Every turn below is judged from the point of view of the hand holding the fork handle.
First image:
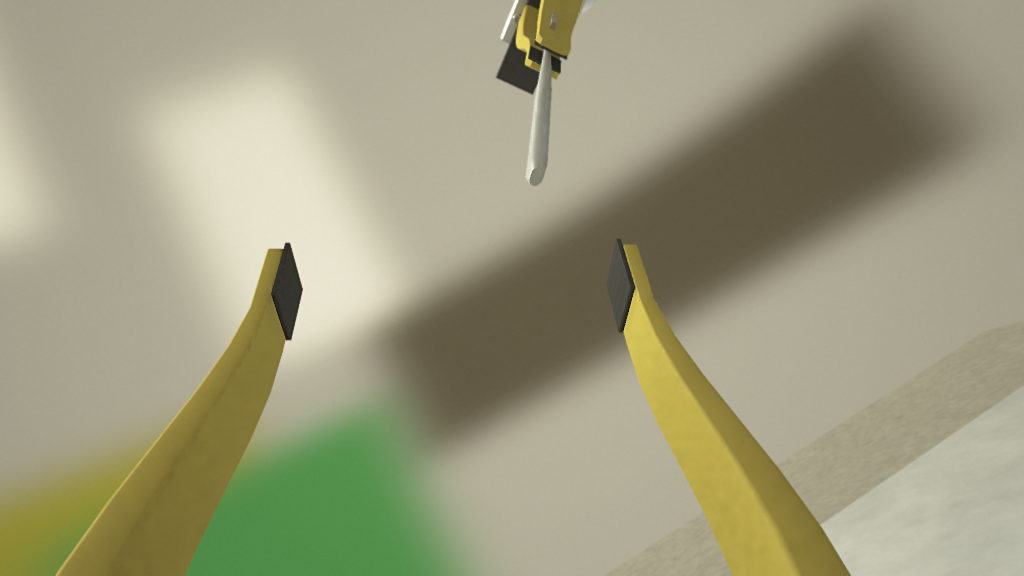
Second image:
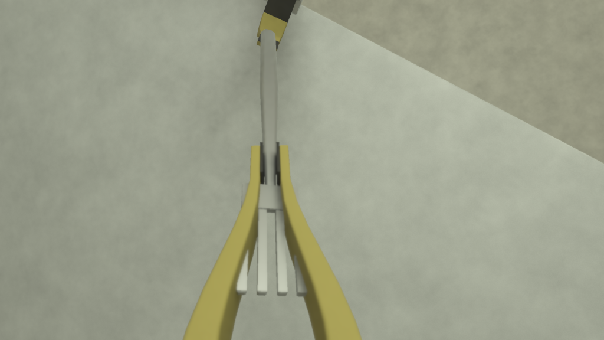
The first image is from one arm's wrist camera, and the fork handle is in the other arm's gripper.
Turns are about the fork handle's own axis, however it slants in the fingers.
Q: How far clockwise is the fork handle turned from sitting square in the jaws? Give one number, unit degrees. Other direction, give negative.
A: 9
